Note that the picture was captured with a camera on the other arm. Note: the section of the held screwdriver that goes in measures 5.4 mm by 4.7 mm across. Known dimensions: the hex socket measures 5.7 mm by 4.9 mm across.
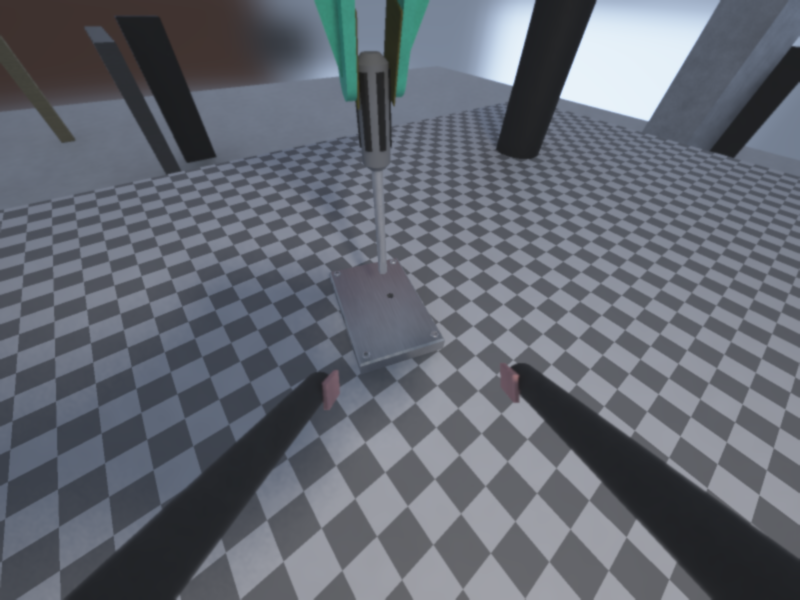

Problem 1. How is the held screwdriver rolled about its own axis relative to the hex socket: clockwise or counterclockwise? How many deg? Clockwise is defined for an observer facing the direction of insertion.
Hard to tell from this view: somewhere between 9.0° clockwise and 35.0° counterclockwise. I'd look again from closer, or from another side.
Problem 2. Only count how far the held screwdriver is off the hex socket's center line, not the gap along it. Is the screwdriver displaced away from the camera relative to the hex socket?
No
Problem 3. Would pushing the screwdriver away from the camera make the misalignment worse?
No
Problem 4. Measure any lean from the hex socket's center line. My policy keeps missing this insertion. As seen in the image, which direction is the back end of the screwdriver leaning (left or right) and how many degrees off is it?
Left, 2.4 degrees
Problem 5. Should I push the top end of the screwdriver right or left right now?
Right
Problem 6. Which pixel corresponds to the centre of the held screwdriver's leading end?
(382, 271)
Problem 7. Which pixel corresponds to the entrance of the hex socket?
(390, 295)
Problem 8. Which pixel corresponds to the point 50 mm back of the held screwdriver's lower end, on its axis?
(378, 200)
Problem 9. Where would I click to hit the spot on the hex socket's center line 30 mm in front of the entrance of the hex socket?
(391, 264)
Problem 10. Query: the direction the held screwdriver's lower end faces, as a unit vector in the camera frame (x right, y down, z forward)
[0.00, 0.68, 0.74]
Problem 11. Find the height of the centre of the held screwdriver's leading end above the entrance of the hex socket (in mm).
28.0 mm
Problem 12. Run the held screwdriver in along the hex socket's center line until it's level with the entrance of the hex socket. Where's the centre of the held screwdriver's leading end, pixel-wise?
(383, 300)
